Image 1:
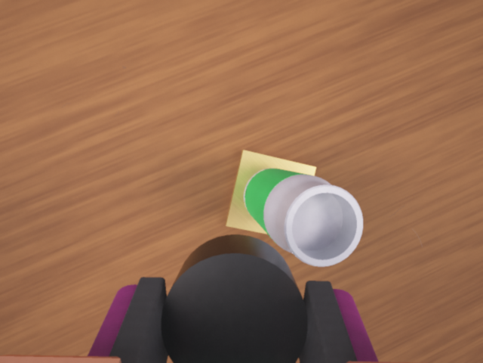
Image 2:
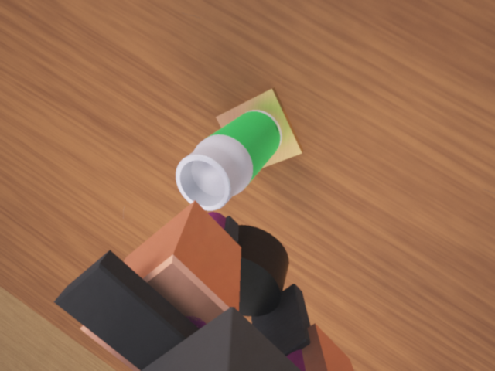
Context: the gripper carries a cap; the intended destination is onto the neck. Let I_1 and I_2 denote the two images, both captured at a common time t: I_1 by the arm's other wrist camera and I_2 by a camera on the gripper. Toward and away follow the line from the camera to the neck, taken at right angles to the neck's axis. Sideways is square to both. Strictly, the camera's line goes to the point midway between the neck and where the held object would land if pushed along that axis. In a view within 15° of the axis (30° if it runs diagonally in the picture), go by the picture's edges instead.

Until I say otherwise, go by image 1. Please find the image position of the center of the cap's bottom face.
(235,292)
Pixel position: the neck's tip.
(325,226)
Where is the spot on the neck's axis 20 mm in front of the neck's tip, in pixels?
(350,241)
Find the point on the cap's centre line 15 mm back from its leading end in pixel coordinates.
(234,318)
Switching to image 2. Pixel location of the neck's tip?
(201,184)
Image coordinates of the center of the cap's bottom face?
(249,255)
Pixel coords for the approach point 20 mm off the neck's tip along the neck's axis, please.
(180,202)
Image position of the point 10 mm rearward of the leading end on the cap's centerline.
(243,272)
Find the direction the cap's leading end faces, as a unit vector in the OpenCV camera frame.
[0.28, -0.53, 0.80]
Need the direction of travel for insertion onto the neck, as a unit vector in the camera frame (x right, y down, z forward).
[0.36, -0.43, 0.83]
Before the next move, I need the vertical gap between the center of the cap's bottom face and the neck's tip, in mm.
22.0 mm
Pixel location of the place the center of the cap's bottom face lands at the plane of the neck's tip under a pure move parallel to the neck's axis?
(265,228)
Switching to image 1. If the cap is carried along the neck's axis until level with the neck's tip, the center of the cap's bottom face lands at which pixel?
(227,266)
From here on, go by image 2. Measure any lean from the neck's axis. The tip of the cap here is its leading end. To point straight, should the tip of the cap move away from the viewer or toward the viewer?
away
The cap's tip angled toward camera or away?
toward
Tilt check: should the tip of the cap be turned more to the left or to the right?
right
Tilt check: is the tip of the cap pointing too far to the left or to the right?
left
